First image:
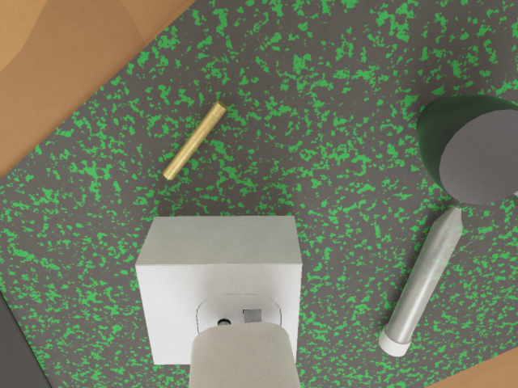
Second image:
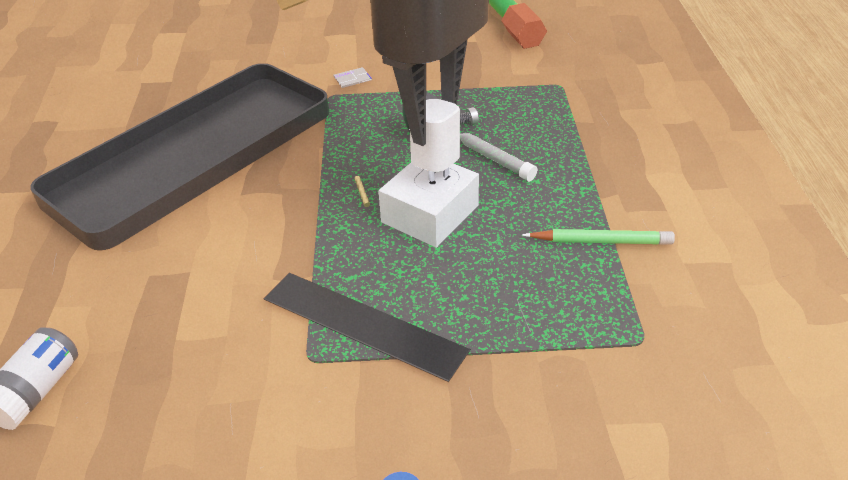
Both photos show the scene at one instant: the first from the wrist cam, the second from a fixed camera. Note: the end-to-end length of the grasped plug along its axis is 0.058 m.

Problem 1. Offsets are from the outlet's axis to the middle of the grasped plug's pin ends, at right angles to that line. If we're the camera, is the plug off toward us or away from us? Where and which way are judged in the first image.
toward us

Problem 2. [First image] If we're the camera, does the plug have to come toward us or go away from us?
away from us

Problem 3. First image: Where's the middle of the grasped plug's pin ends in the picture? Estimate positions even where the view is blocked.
(239,324)

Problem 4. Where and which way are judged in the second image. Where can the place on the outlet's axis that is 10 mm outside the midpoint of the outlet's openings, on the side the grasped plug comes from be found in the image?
(436,168)

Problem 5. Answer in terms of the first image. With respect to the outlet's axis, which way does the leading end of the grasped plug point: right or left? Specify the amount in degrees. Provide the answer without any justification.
left, 5.0°

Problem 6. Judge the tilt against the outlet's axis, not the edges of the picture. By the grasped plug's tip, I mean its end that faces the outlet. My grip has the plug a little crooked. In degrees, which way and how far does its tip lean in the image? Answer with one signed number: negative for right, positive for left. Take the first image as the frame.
5.0°

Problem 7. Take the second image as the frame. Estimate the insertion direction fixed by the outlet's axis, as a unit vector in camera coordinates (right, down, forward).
[0.02, 0.74, 0.67]

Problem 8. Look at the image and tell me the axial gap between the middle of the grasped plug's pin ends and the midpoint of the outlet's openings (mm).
1.3 mm

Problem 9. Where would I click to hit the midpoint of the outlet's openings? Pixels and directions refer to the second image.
(436,178)

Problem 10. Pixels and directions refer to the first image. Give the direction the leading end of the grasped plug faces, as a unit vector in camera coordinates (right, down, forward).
[-0.10, -0.42, 0.90]

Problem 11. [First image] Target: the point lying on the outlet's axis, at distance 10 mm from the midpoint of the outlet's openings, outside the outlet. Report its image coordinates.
(238,344)

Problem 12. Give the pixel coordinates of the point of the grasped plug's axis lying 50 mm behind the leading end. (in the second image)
(434,119)

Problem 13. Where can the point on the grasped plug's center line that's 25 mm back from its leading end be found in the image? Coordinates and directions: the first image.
(243,377)

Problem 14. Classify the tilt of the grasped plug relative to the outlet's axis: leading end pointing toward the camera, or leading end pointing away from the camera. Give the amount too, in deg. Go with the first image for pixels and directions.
away, 4.2°

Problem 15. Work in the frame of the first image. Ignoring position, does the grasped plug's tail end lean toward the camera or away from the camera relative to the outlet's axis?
toward

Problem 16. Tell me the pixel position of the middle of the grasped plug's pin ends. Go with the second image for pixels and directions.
(435,176)

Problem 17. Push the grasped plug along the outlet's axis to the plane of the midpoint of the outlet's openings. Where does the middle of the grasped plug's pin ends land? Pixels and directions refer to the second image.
(435,178)

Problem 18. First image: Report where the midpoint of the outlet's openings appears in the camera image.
(239,323)

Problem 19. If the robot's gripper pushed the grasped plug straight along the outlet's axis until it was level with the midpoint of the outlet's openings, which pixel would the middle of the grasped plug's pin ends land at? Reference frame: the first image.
(239,321)

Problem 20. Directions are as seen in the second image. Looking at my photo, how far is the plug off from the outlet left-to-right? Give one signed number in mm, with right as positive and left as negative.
-0.8 mm

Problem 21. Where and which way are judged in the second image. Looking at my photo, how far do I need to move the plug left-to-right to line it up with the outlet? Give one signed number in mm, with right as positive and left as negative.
+0.8 mm

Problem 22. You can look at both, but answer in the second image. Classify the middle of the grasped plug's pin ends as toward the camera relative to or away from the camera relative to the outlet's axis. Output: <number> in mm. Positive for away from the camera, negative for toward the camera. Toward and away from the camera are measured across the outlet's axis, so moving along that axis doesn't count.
0.6
